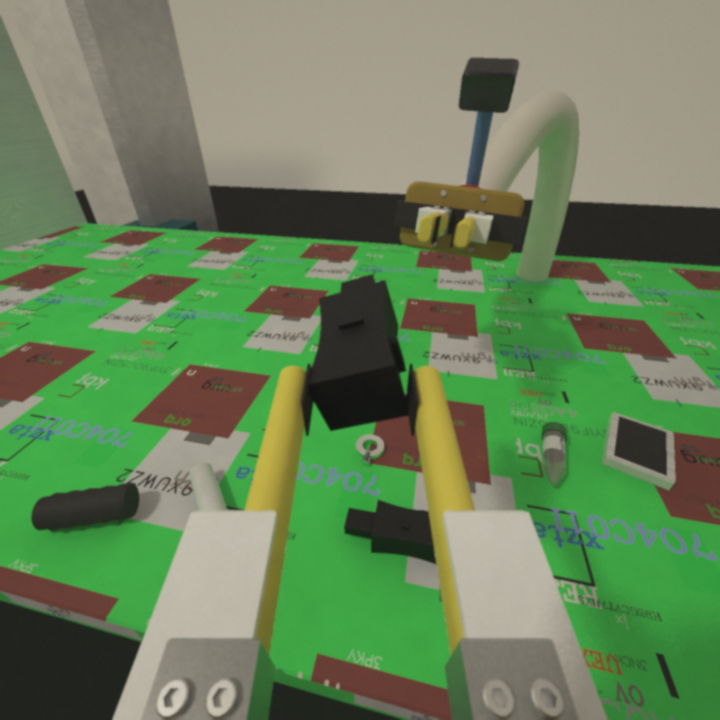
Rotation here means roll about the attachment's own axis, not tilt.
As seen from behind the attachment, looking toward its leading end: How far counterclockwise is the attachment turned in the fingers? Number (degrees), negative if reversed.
17
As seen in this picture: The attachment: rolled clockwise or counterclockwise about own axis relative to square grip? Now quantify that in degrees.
17° counterclockwise
